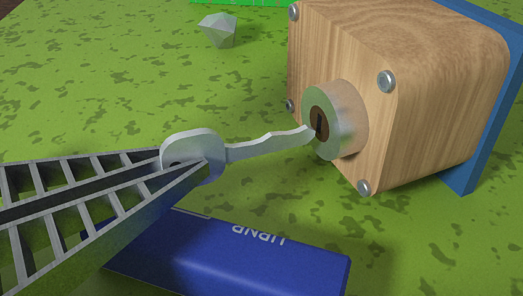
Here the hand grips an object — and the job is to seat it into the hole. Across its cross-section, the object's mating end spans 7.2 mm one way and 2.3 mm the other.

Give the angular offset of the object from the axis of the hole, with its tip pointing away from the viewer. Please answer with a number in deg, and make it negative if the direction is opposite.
0
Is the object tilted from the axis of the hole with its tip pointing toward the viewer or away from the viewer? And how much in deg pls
0°
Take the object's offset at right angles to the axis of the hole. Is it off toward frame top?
No
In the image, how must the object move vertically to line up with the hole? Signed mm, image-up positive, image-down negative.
+2.1 mm
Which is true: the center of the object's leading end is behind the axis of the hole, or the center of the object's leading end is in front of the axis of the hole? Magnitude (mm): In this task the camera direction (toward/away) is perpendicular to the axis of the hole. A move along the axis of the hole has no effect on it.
2.1 mm in front
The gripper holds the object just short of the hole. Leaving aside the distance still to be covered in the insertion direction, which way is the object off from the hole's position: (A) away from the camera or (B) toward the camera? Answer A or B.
B
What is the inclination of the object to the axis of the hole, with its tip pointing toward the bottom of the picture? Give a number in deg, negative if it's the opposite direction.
+3
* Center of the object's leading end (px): (313, 131)
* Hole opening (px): (319, 123)
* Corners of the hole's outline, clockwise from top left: (317, 112), (322, 116), (320, 134), (316, 130)
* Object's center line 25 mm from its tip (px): (244, 147)
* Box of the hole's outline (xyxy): [316, 112, 322, 134]
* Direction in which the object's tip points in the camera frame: [0.92, -0.21, 0.31]
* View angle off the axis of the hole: 63°
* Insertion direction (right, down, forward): [0.91, -0.27, 0.31]
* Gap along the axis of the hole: 3.9 mm
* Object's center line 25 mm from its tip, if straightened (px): (245, 152)
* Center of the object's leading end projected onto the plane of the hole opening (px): (323, 128)
